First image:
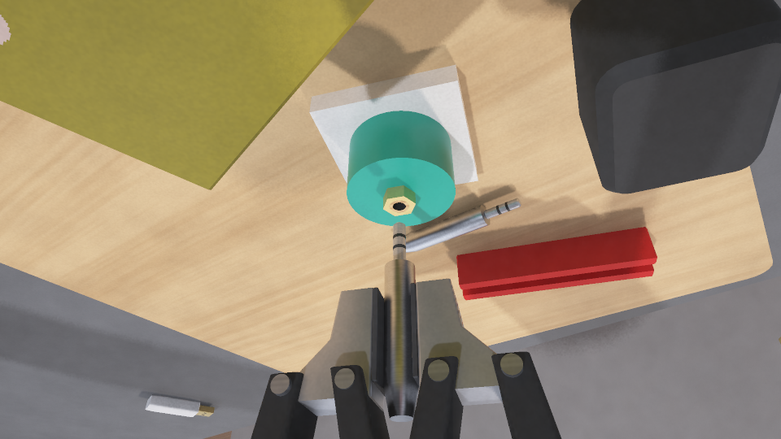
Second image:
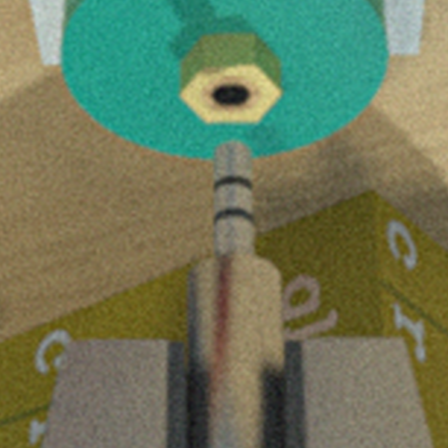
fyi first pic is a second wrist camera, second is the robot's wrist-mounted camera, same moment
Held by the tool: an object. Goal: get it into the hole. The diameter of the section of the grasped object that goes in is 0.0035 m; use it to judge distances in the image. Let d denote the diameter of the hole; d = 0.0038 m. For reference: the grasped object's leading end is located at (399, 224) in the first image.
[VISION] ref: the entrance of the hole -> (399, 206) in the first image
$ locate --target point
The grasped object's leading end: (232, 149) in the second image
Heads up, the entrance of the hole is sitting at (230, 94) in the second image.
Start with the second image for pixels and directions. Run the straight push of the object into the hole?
Yes. It's lined up and straight, so slide it straight in.

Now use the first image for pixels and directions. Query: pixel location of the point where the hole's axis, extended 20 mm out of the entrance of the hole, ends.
(400, 265)

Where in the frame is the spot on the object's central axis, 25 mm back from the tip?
(400, 304)

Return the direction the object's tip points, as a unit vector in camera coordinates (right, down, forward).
[0.00, -0.80, 0.60]

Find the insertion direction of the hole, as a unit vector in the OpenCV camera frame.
[0.00, -0.81, 0.59]

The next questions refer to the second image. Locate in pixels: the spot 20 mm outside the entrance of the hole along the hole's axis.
(232, 274)

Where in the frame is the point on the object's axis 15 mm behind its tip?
(234, 288)

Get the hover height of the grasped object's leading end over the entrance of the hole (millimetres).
6

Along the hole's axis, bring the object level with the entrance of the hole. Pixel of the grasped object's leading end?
(231, 94)

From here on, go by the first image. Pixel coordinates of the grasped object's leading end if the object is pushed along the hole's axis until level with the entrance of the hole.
(399, 206)
